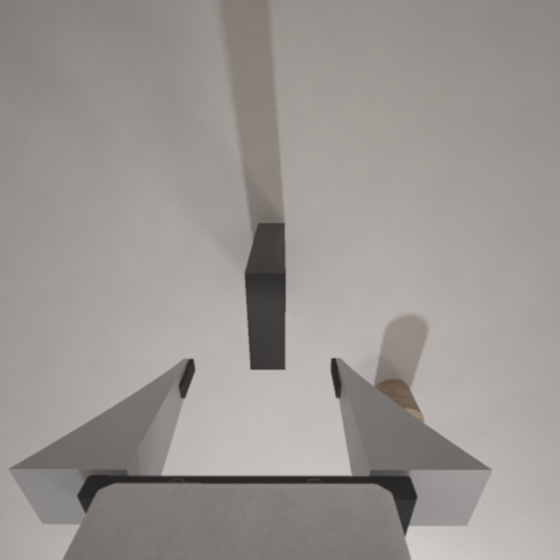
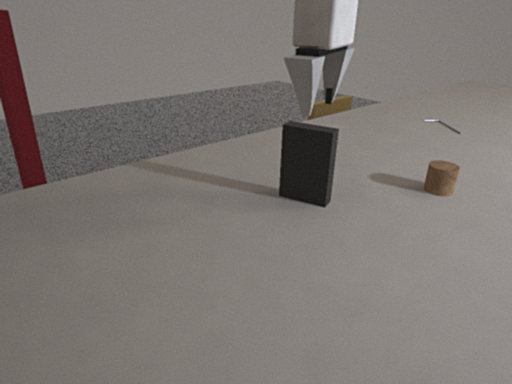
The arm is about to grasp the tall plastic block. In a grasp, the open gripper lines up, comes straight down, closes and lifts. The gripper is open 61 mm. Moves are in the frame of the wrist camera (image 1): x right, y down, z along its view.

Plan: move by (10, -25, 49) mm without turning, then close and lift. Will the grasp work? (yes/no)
yes

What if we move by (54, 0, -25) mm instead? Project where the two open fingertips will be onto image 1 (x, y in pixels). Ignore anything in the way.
(323, 382) and (489, 381)

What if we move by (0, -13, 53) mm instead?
(218, 319) and (316, 318)

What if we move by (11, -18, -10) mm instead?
(214, 328) and (361, 327)

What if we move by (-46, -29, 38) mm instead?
(133, 295) and (239, 294)
